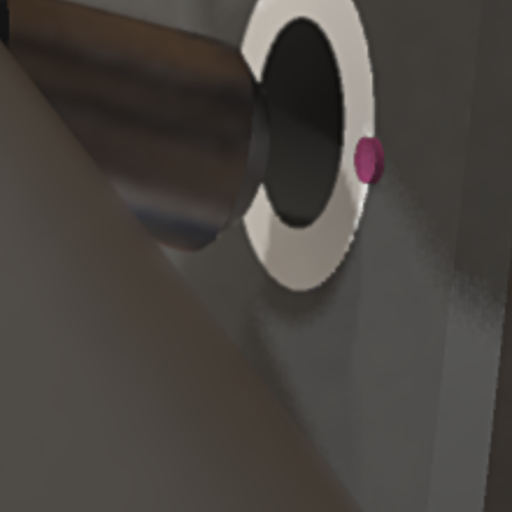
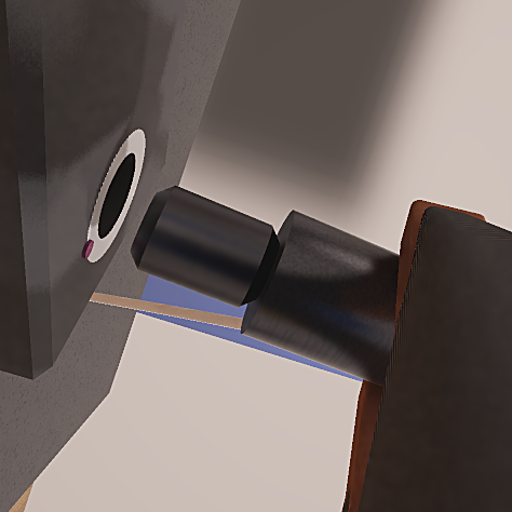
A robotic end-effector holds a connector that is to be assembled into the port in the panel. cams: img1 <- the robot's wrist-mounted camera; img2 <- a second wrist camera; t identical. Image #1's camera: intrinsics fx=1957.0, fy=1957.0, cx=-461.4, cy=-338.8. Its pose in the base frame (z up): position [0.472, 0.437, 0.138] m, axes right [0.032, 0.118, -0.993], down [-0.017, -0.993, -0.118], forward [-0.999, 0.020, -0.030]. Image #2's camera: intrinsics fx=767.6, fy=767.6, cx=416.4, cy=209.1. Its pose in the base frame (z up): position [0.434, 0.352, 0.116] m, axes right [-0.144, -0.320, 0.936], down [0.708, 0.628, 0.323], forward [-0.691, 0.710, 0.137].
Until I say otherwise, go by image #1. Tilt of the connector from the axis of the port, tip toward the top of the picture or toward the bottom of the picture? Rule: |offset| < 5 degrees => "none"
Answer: down
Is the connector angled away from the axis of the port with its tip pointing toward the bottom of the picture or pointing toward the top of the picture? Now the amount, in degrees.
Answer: down, 8 degrees
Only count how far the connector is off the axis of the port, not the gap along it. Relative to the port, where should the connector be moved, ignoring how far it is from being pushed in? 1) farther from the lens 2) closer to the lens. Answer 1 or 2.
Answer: 1
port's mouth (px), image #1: [298, 121]
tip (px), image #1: [236, 153]
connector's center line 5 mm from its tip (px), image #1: [131, 125]
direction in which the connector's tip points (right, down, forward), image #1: [0.97, 0.25, 0.00]
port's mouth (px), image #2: [117, 195]
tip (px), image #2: [143, 222]
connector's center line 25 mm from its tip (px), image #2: [357, 306]
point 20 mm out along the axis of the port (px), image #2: [292, 253]
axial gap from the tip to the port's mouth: 4.1 mm
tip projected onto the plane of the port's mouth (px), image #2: [105, 209]
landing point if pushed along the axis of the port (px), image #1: [325, 163]
